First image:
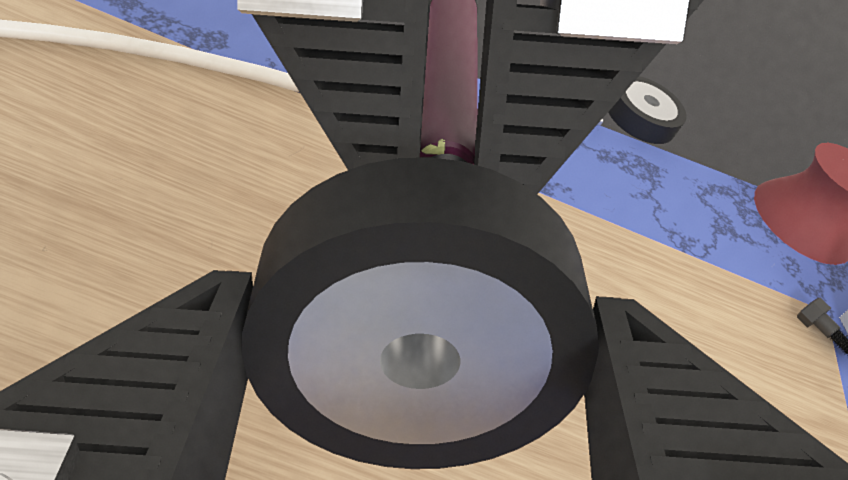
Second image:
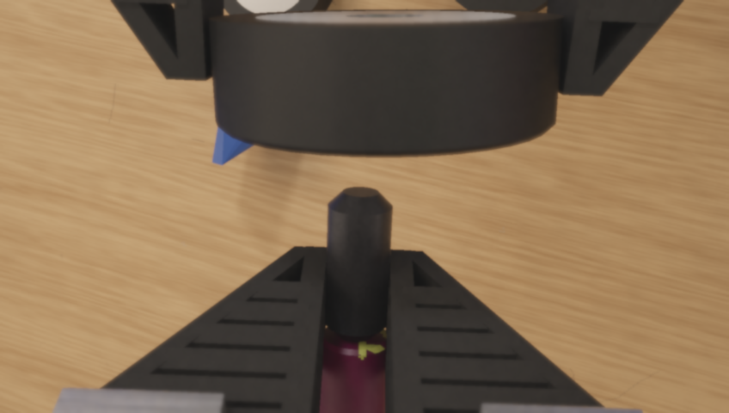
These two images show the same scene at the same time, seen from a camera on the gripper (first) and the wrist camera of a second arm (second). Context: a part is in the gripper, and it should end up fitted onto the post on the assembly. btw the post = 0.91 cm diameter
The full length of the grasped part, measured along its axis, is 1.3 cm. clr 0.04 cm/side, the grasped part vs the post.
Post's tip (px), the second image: (360, 191)
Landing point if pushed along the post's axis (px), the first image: (424, 240)
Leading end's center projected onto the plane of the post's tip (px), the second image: (381, 197)

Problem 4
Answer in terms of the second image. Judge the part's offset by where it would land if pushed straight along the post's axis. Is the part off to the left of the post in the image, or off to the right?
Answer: It's off to the right.
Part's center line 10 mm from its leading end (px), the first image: (420, 343)
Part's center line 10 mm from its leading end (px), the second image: (384, 42)
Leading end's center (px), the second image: (384, 120)
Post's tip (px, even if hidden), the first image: (442, 254)
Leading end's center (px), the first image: (420, 289)
